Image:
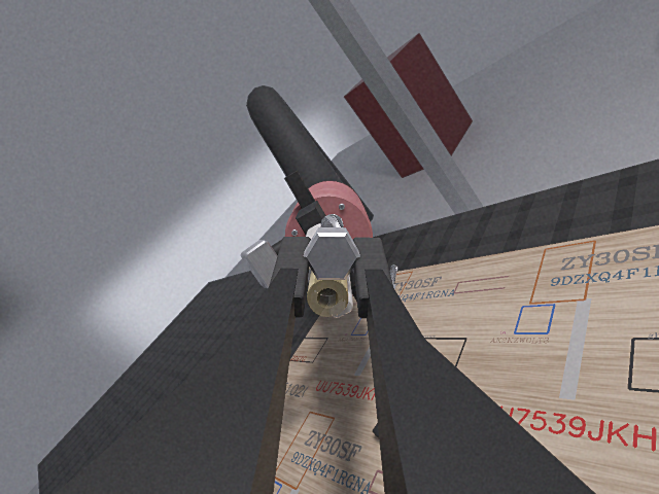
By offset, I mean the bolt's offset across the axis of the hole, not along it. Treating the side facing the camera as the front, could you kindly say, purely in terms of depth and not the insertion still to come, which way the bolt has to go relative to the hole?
Toward the back
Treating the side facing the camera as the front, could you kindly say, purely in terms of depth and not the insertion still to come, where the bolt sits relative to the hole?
In front of it
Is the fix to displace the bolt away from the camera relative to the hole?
Yes
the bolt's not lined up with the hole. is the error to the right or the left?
to the right
